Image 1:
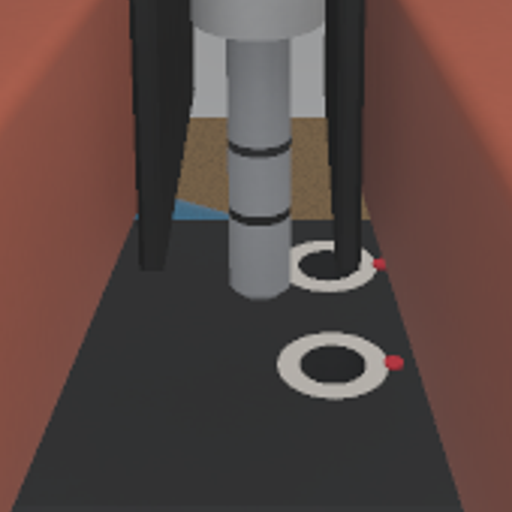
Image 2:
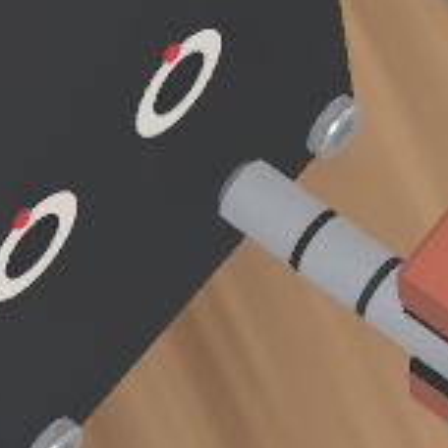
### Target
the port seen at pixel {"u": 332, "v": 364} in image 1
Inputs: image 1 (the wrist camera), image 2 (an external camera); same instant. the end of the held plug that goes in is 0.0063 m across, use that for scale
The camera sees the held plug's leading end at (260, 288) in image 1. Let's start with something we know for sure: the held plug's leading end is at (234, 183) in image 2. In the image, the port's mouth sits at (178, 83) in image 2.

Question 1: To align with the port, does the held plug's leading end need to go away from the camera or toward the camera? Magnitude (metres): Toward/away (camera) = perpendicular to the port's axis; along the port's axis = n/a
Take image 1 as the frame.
0.0024 m toward
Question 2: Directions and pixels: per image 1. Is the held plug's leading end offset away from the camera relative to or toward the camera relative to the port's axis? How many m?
0.0024 m away
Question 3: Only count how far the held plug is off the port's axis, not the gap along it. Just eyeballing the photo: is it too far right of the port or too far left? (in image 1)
It's too far left.
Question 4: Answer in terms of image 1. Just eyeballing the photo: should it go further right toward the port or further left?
It should go further right.
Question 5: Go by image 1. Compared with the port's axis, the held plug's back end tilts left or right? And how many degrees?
0°
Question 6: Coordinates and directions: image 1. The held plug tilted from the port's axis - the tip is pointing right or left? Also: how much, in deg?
0°
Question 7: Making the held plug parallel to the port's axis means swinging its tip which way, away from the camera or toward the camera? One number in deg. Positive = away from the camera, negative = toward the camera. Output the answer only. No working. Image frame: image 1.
0
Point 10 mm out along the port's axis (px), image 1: (333, 280)
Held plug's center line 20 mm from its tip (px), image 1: (259, 111)
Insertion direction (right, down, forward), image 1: [0.00, 0.95, 0.31]
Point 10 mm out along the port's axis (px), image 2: (265, 144)
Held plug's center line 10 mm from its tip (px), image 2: (320, 244)
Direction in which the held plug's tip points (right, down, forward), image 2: [-0.79, -0.55, 0.27]
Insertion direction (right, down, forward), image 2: [-0.79, -0.55, 0.27]
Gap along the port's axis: 0.0075 m
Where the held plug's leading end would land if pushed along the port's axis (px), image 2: (170, 137)
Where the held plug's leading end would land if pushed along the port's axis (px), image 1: (261, 351)
